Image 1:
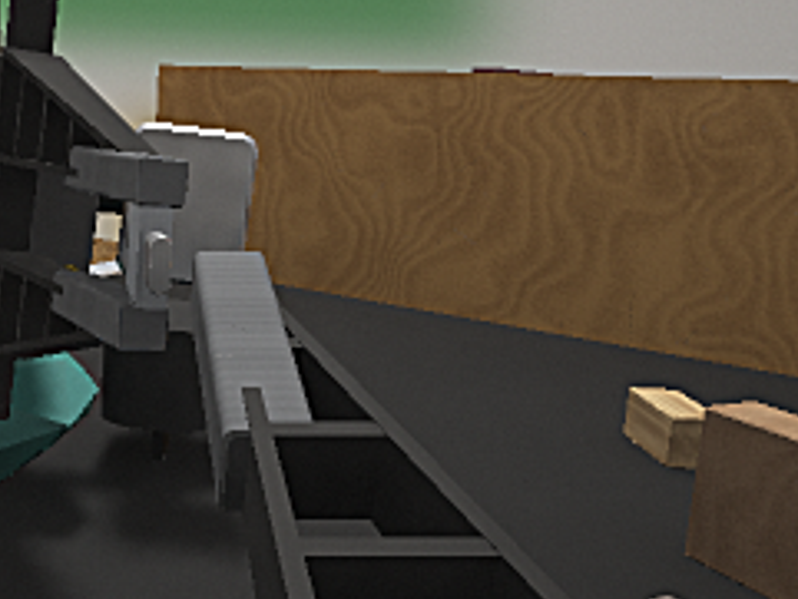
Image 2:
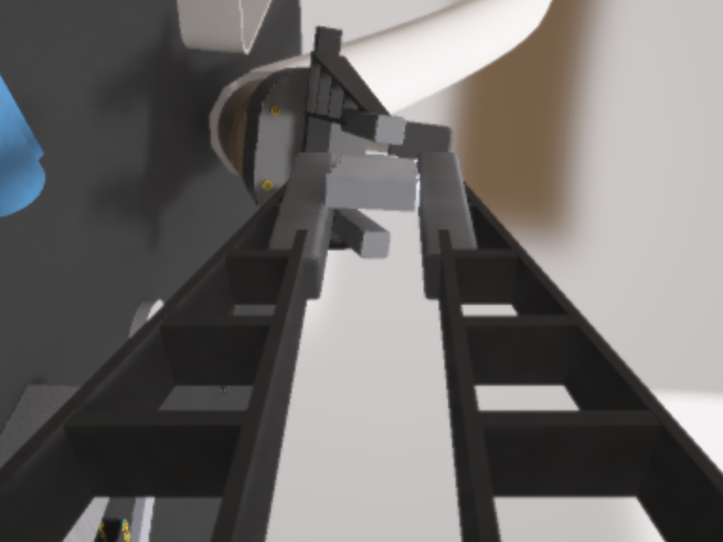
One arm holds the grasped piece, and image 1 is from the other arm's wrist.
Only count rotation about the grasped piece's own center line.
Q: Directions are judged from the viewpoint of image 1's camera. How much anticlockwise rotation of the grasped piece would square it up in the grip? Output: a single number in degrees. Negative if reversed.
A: -2.9
